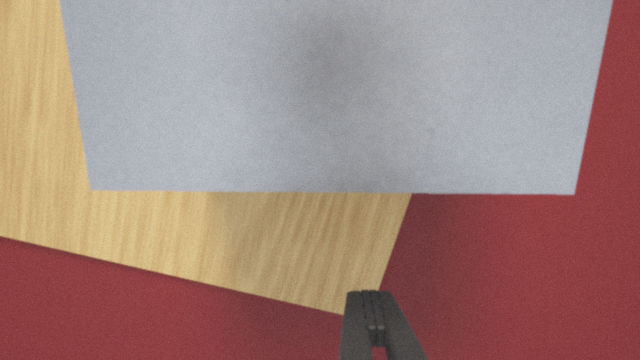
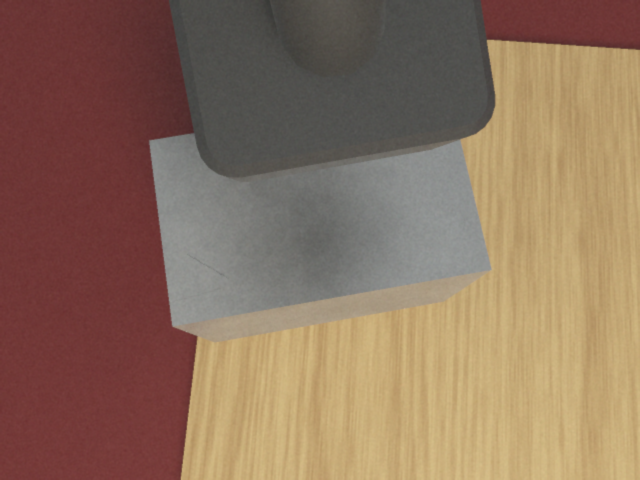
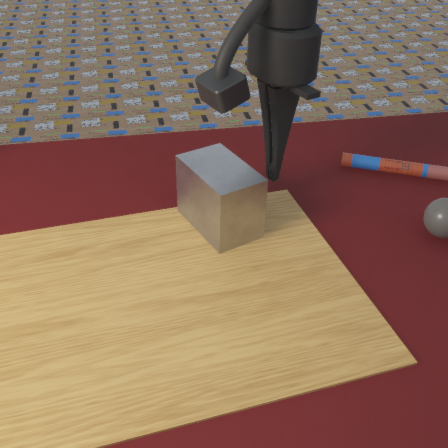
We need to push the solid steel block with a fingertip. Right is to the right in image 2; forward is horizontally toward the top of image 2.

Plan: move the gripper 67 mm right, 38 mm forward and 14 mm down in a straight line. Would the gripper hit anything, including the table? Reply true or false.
false
